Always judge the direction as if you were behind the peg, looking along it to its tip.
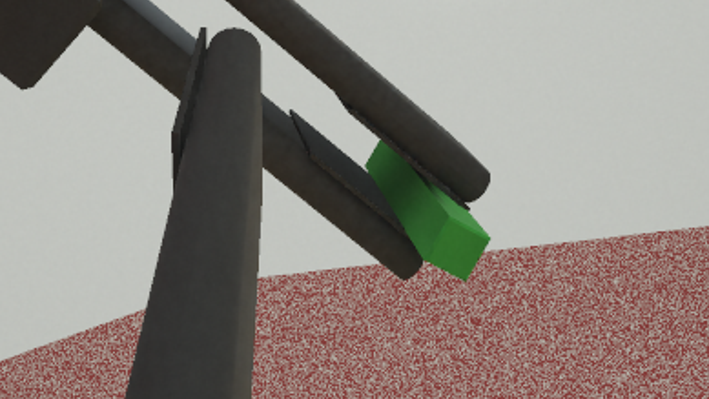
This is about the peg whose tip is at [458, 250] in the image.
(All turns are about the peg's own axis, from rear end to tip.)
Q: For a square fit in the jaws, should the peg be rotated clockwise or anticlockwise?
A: anticlockwise
